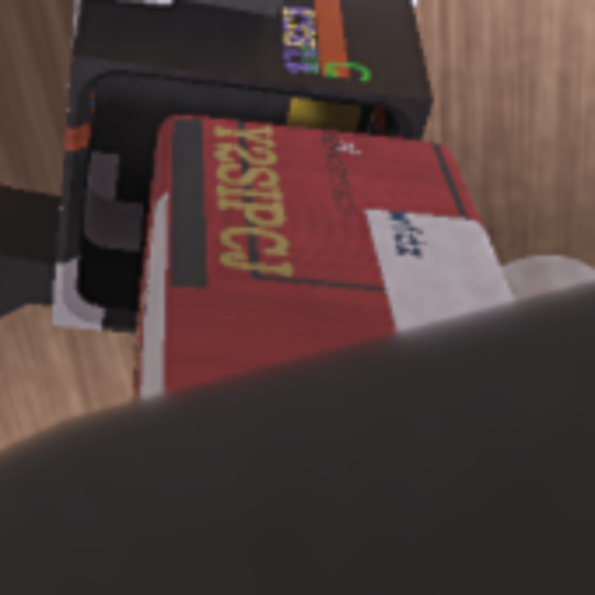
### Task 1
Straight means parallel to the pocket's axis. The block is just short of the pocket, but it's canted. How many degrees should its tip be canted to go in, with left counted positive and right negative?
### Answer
-1.9°
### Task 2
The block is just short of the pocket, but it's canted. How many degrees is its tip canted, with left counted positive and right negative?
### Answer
+1.9°
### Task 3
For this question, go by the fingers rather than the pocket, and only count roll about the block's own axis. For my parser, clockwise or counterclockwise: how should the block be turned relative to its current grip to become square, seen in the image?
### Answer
counterclockwise
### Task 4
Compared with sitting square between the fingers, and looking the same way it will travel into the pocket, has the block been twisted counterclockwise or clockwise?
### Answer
clockwise
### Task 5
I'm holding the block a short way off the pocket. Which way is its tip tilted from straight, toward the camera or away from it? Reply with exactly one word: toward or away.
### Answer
away
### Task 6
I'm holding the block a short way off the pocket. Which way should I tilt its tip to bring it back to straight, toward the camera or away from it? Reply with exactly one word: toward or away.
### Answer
toward
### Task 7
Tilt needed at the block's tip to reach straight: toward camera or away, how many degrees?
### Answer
Toward, 11.1°
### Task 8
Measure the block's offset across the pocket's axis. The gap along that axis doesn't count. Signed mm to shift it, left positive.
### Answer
8.7 mm
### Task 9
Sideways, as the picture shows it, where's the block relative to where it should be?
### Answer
Too far right
